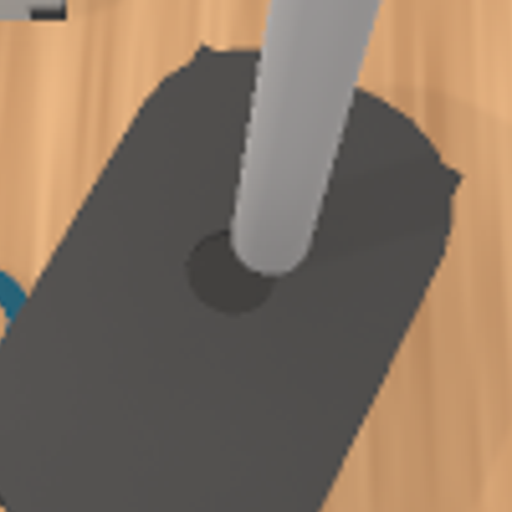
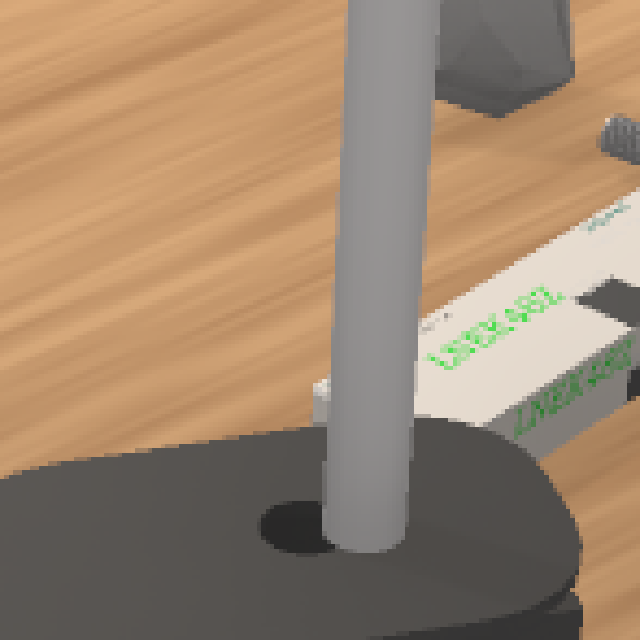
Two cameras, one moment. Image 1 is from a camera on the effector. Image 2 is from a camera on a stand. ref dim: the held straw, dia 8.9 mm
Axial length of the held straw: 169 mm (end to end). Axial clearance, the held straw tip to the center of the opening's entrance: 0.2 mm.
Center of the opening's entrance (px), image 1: (231, 272)
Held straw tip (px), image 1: (270, 238)
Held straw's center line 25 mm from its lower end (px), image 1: (285, 169)
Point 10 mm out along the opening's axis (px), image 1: (235, 248)
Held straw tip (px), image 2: (363, 528)
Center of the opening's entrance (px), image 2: (305, 527)
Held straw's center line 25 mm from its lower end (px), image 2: (375, 328)
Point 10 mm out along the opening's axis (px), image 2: (308, 449)
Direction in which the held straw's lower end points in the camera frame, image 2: [0.00, 0.77, 0.63]
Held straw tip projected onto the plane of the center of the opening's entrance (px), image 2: (363, 530)
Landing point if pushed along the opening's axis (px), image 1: (270, 238)
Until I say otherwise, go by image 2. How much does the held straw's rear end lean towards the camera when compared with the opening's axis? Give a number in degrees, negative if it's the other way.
0
